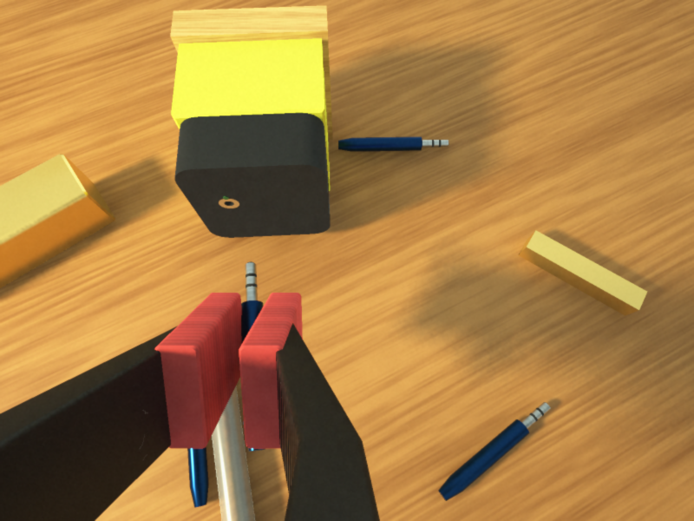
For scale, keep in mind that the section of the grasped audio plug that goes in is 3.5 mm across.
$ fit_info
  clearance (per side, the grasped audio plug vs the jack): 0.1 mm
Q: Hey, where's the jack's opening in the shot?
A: x=229, y=203
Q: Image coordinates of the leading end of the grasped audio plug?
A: x=250, y=263
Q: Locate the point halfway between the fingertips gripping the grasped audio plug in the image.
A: x=257, y=331
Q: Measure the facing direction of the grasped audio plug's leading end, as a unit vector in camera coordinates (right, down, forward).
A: [-0.13, -0.90, 0.42]
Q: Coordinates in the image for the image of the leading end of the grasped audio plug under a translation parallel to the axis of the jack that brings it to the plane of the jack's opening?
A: x=253, y=177
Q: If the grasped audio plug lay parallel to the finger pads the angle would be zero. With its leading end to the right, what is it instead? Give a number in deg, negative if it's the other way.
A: -7
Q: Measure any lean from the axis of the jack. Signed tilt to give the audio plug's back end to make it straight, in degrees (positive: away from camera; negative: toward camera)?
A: +6°
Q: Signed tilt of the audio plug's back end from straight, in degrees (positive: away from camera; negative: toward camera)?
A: -6°
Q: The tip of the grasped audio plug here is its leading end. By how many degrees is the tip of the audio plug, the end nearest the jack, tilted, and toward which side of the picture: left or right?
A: 3° to the left
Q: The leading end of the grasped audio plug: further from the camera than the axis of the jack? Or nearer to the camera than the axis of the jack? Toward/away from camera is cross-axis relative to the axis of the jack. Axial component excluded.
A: nearer
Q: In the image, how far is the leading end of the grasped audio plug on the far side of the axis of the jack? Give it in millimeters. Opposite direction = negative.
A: -20.1
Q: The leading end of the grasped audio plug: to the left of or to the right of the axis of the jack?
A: right
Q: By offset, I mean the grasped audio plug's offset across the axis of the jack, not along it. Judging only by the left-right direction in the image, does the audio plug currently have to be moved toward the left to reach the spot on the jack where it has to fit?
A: Yes
